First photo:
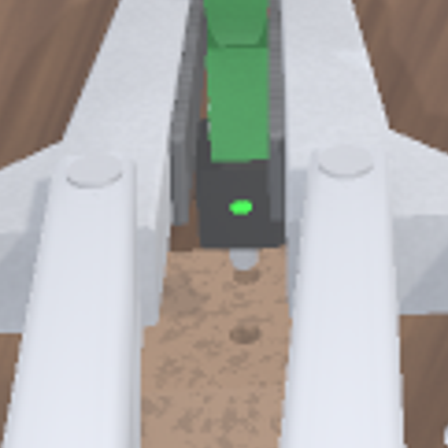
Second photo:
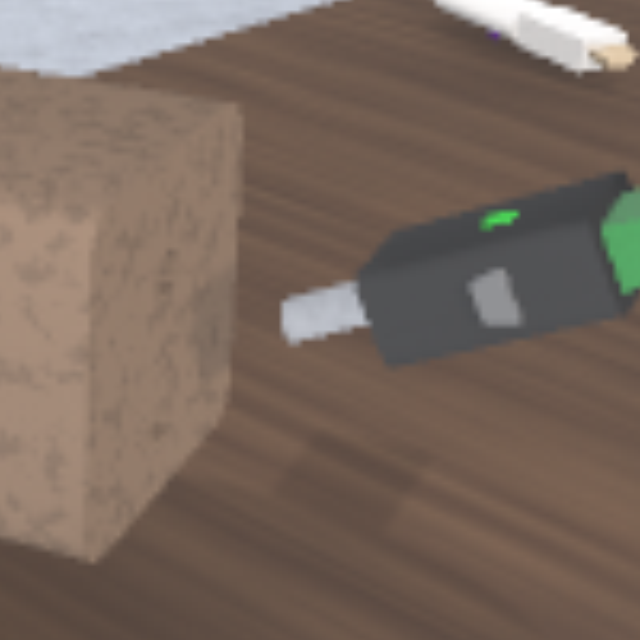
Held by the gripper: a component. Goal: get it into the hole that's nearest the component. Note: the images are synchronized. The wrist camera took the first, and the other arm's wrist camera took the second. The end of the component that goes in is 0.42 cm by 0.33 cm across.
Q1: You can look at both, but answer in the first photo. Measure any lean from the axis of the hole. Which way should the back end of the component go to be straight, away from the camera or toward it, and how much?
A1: Away from the camera, 26 degrees.
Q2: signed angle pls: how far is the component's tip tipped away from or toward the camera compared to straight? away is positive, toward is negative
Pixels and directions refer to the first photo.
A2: +26°
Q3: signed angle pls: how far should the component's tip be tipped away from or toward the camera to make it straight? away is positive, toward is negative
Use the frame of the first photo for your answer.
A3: -26°
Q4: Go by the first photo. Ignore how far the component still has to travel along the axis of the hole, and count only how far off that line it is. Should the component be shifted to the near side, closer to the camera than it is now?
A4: Yes
